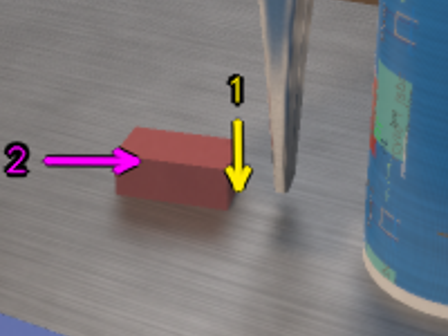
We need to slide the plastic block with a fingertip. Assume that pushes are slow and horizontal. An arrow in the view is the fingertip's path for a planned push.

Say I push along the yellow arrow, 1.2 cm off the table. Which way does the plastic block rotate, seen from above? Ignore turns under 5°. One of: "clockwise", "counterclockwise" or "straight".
clockwise

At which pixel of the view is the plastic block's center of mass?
(180, 167)

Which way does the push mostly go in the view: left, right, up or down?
down

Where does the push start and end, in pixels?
From (237, 122) to (238, 187)
